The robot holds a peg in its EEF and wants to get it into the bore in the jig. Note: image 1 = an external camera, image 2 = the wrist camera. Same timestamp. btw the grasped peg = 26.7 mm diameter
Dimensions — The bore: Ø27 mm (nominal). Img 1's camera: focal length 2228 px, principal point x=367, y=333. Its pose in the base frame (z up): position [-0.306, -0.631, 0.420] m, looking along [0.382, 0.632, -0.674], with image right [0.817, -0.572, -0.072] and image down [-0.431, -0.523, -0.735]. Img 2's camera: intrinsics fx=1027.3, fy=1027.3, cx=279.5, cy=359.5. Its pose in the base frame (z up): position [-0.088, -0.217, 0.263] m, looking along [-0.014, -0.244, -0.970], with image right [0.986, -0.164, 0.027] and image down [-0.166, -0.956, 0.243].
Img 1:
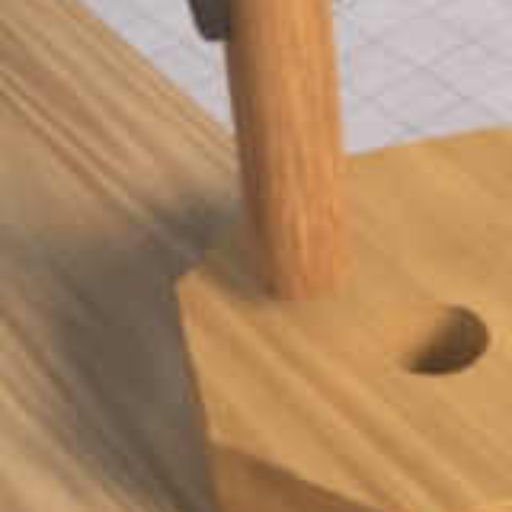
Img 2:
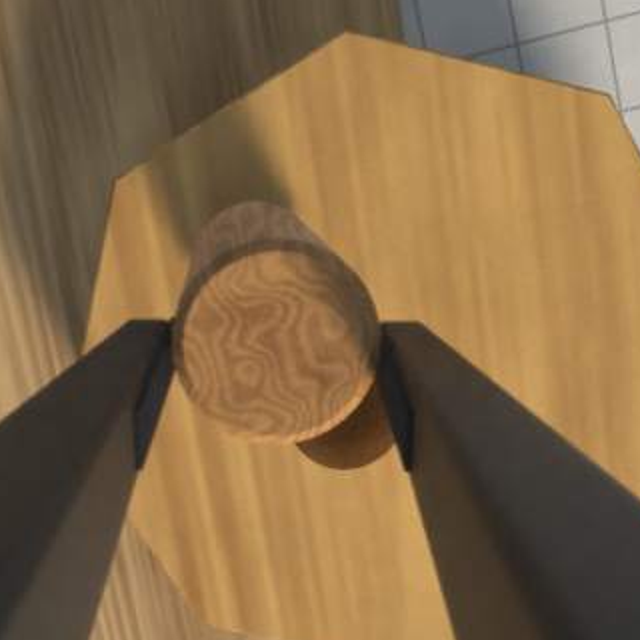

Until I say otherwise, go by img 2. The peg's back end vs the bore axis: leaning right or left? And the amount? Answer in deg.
Right, 1°

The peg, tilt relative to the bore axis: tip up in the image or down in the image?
Down

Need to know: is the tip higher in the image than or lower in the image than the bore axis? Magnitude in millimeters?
Higher, 35.1 mm

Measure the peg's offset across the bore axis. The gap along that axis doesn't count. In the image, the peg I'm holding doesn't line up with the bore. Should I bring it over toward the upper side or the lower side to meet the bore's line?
lower
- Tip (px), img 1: x=303, y=272
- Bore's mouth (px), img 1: x=435, y=338
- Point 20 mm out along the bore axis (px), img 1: x=431, y=279
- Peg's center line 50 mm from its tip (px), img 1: x=286, y=111
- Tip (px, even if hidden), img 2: x=255, y=263
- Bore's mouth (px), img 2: x=345, y=413
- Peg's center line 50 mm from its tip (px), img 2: x=264, y=297
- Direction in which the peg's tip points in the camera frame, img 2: [-0.05, -0.20, 0.98]
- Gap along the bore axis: 4.6 mm
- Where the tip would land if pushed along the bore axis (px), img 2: x=255, y=260
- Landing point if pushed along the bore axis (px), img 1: x=305, y=285

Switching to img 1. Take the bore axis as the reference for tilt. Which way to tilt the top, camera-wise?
Toward the camera.

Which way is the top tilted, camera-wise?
Away from the camera.
